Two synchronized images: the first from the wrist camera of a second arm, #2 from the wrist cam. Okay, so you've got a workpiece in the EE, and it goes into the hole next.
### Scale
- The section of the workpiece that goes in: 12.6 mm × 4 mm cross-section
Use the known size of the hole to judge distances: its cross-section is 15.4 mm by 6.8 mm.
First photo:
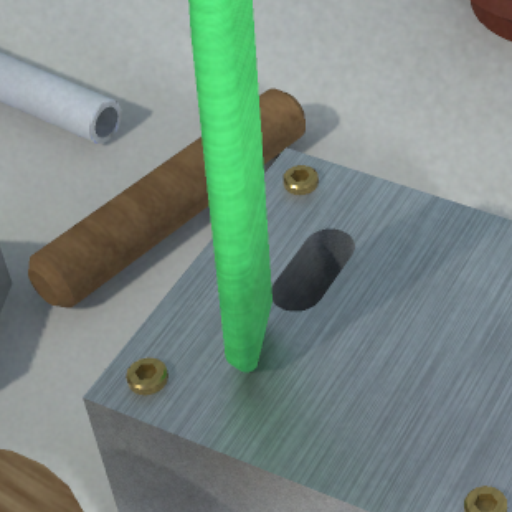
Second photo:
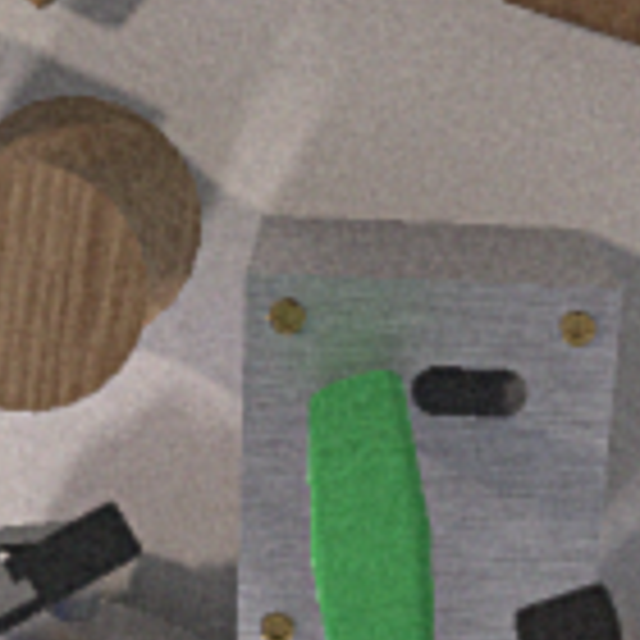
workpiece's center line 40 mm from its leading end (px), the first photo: x=229, y=92
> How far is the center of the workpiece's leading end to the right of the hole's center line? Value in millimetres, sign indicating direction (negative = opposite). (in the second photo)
-14.7
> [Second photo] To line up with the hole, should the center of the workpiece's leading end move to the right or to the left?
right
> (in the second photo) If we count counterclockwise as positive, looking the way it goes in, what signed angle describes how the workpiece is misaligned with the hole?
20°
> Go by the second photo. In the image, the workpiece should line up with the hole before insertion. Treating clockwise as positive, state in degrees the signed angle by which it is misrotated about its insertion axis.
-20°
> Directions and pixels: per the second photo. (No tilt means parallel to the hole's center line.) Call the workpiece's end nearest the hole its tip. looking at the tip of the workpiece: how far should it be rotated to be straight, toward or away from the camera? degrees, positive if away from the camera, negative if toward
+2°
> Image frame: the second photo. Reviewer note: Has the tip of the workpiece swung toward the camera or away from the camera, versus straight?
The tip has swung 2° toward the camera.
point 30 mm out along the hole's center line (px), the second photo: x=487, y=470
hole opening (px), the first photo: x=313, y=269
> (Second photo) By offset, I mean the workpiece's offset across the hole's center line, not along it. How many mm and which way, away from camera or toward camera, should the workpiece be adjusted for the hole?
2.8 mm away from the camera.
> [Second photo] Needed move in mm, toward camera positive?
-2.8 mm
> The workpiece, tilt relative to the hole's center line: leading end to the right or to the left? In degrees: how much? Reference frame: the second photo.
left, 2°
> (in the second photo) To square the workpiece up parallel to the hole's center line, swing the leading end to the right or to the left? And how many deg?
right, 2°
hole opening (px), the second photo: x=469, y=392
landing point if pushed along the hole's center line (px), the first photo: x=251, y=349
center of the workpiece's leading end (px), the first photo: x=251, y=348
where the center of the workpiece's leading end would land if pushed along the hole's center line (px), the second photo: x=354, y=384
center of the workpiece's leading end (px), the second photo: x=354, y=385
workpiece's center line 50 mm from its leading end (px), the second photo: x=371, y=545
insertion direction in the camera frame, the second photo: [-0.01, -0.23, 0.97]
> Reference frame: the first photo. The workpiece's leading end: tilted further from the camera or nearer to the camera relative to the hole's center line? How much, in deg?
0°
